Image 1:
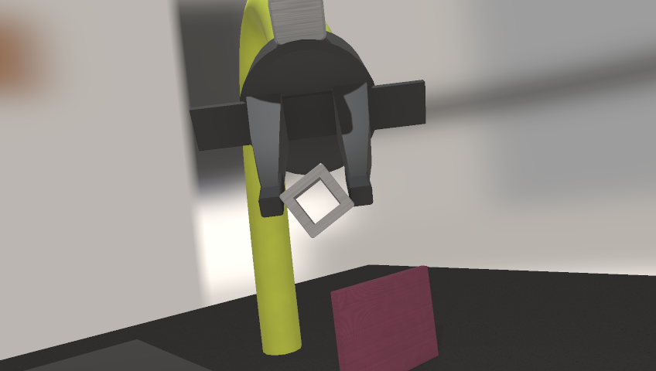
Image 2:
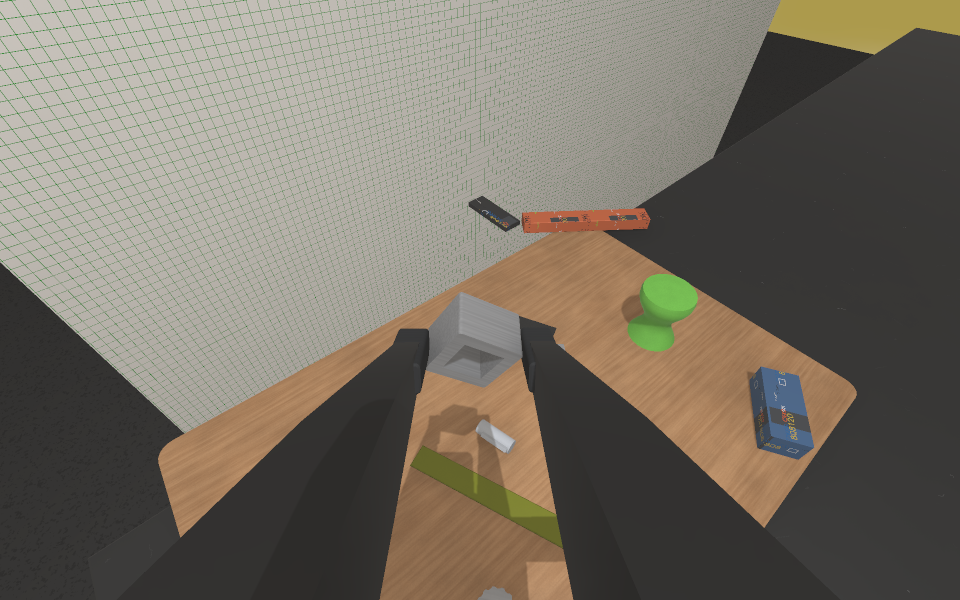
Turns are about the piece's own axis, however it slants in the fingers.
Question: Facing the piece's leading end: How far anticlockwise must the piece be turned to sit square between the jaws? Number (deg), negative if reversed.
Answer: -32

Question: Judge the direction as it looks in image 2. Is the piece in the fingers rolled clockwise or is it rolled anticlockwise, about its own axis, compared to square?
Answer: Clockwise

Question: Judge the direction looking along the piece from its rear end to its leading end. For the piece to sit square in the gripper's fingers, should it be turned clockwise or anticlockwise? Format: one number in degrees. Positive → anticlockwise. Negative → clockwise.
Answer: +32
